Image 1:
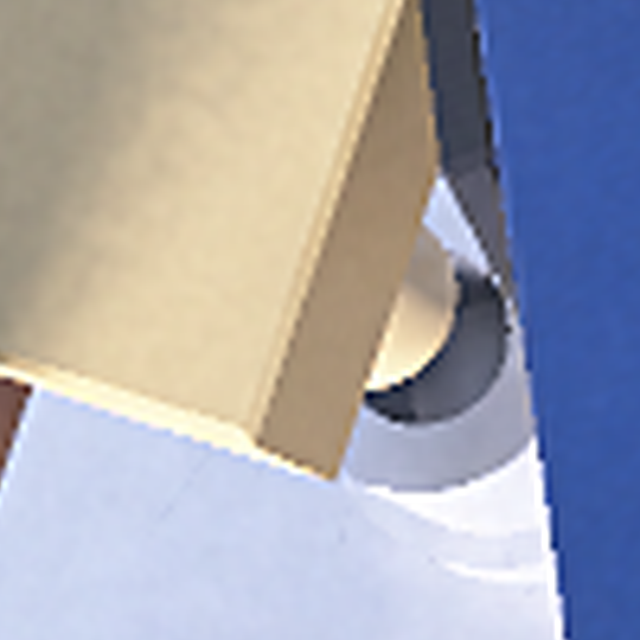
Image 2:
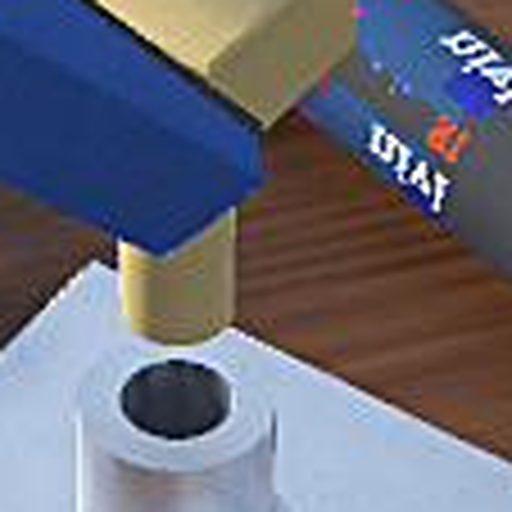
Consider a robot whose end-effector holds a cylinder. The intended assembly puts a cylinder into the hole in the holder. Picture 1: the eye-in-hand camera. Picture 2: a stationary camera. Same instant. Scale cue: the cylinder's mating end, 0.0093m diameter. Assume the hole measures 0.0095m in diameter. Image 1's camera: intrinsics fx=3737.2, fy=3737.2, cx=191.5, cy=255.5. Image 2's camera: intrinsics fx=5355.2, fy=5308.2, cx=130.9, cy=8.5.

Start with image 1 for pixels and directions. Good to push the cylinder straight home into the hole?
Yes. It's lined up and straight, so slide it straight in.

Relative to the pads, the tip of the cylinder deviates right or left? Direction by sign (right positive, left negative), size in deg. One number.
1

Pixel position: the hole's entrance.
[421, 335]

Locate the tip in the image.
[366, 297]

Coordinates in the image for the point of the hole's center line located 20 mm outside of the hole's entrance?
[313, 261]

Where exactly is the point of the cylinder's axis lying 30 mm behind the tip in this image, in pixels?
[170, 172]

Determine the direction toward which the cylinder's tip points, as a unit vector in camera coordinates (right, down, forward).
[0.32, 0.18, 0.93]

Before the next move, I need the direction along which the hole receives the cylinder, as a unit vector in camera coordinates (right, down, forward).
[0.31, 0.19, 0.93]

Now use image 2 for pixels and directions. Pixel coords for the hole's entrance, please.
[176, 399]

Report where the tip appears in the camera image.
[177, 307]

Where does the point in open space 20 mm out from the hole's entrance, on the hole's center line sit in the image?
[178, 225]

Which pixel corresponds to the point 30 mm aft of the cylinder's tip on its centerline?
[176, 32]

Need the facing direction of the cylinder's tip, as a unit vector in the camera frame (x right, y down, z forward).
[0.01, 0.76, 0.65]

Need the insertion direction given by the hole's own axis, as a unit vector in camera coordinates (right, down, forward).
[0.00, 0.76, 0.65]

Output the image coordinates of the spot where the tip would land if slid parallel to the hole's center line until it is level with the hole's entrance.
[176, 399]

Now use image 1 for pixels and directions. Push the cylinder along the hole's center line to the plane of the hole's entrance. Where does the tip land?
[421, 334]
